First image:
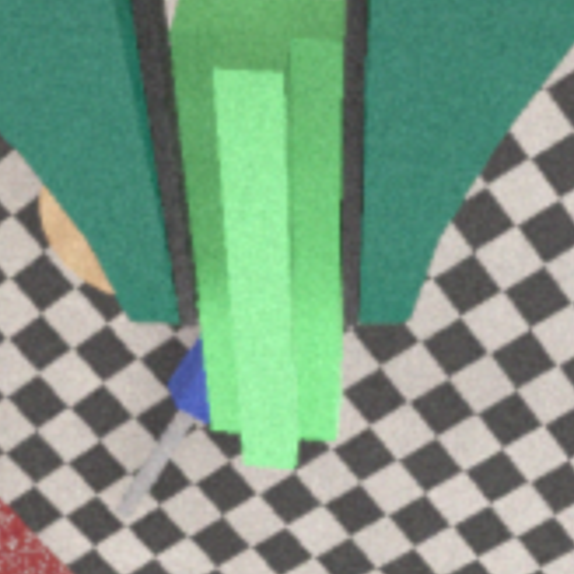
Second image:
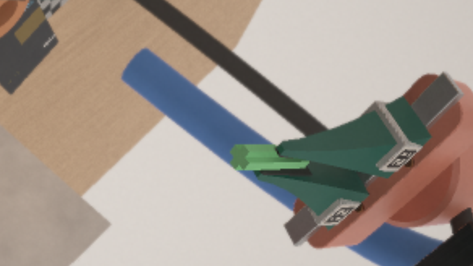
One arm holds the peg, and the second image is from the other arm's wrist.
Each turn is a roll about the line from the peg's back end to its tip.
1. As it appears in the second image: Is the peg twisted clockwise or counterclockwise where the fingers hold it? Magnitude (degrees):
counterclockwise, 6°
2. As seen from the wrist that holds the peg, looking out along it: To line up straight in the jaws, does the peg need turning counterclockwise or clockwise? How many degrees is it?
counterclockwise, 6°
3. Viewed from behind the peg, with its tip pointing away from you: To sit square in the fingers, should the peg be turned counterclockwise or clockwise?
counterclockwise
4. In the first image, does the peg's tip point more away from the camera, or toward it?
away
